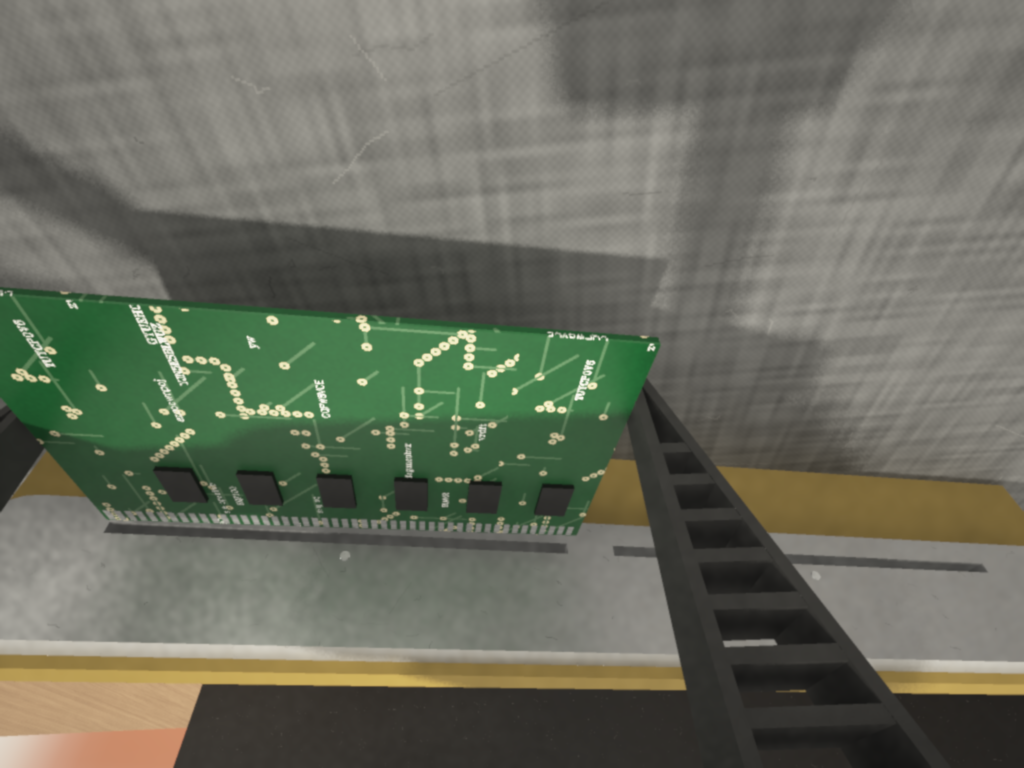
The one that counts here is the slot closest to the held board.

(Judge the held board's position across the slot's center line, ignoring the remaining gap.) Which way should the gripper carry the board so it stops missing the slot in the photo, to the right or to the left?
It should carry it to the left.

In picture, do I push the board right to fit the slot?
No

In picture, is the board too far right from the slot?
Yes
